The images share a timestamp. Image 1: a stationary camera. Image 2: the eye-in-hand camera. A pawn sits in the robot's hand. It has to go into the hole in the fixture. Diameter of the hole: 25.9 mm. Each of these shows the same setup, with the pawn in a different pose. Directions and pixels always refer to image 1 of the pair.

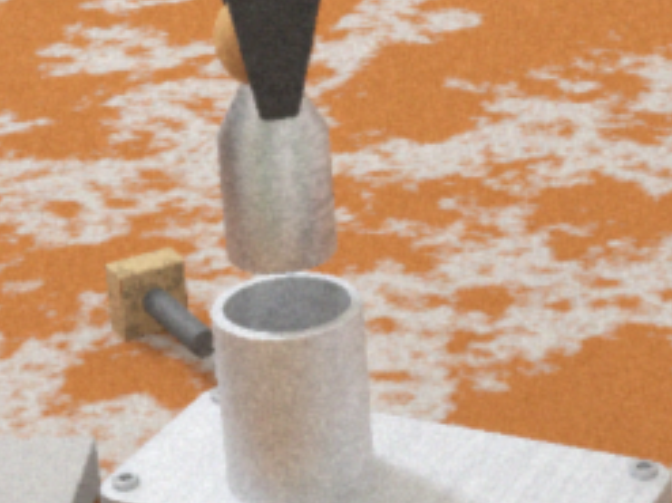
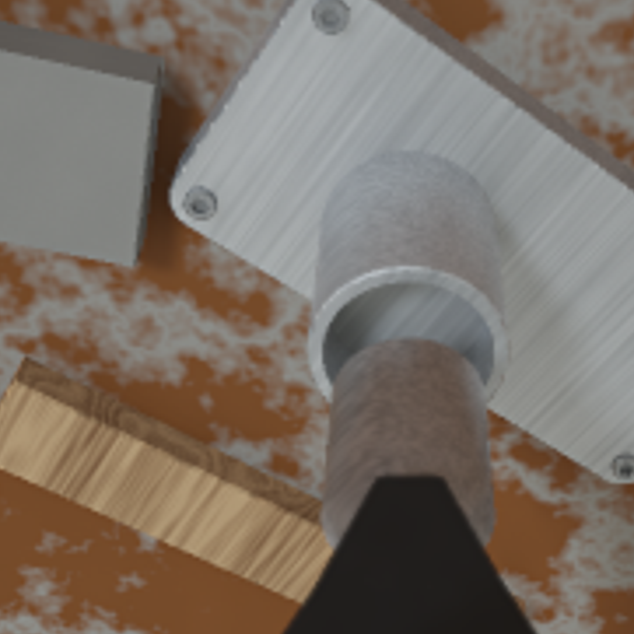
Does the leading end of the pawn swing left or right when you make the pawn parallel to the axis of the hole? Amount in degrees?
0 deg
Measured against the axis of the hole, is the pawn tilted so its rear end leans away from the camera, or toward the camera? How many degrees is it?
0 deg
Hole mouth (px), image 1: (286, 303)
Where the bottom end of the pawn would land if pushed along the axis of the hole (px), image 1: (286, 303)
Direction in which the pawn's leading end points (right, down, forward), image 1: [0.07, 0.97, 0.24]
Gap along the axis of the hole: 11 mm

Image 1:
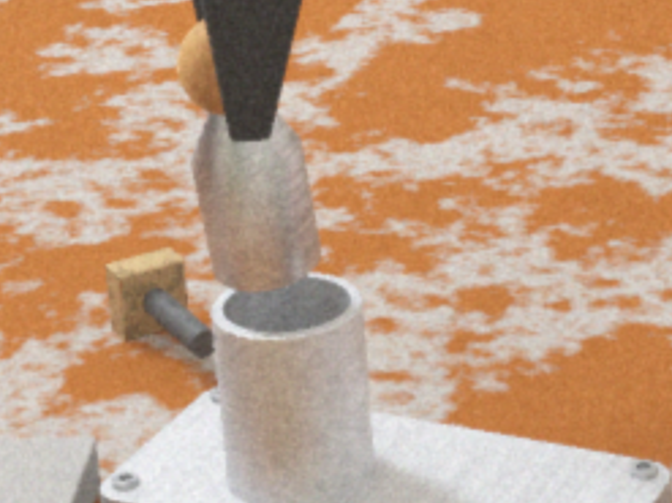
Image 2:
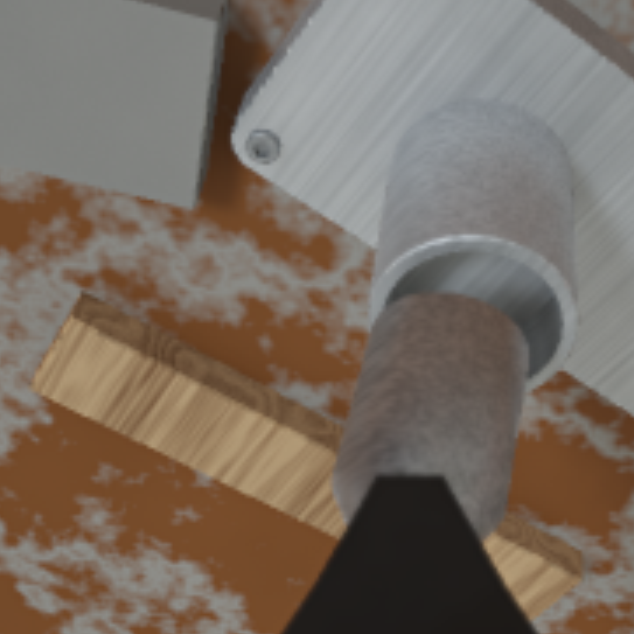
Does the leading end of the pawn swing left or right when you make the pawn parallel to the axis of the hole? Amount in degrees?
Left, 5 deg
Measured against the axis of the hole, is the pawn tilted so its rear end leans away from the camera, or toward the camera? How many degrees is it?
Toward, 8 deg
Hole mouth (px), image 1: (286, 303)
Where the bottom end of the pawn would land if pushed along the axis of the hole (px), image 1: (270, 300)
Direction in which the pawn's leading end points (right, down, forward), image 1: [0.15, 0.91, 0.38]
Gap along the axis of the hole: 8 mm
